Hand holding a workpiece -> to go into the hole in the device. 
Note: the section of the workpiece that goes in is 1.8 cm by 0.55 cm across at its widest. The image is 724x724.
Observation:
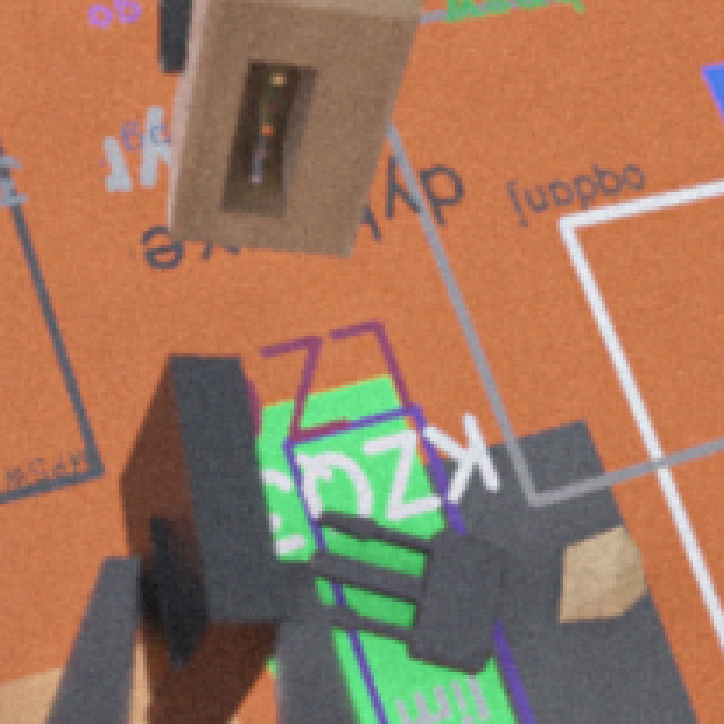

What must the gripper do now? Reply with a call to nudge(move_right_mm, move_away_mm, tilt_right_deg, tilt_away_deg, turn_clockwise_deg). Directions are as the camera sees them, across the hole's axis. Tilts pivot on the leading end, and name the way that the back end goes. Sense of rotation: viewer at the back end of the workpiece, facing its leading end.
nudge(7.0, -2.4, -9, -5, -6)

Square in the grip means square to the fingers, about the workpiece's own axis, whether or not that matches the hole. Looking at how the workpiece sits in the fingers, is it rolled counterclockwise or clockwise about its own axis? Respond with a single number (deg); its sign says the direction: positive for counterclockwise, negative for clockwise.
-14

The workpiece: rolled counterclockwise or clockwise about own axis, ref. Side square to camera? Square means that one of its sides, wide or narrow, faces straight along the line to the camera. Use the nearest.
clockwise

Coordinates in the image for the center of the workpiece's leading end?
(176, 418)

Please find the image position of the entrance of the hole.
(266, 143)

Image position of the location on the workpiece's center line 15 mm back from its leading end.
(204, 594)

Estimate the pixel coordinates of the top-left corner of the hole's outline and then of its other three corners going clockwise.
(248, 60), (319, 68), (283, 218), (218, 212)

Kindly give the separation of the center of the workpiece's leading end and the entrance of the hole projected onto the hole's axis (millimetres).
27.5 mm

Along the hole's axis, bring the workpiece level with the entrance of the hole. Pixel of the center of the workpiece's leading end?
(185, 161)

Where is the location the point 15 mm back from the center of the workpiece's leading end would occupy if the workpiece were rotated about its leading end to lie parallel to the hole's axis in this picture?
(171, 587)
